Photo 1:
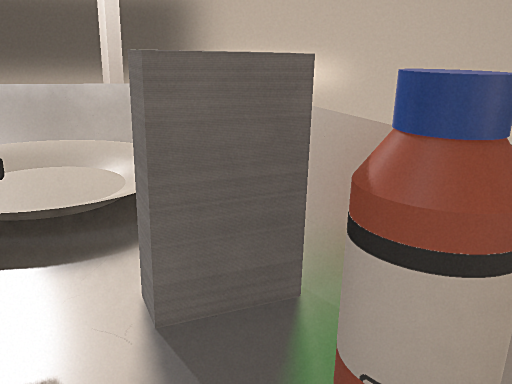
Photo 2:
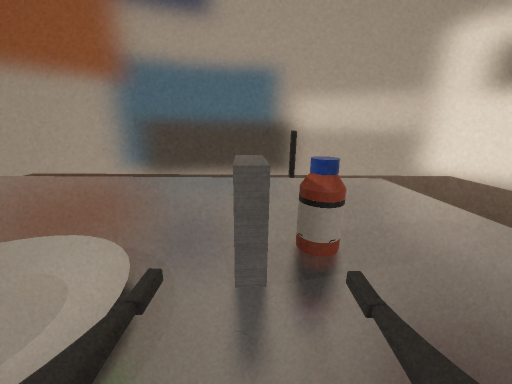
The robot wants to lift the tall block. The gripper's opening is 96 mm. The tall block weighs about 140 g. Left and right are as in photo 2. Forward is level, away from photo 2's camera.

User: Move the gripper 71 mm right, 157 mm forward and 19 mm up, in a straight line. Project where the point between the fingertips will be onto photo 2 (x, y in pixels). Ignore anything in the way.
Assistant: [315, 178]

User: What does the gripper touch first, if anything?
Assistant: The tall block
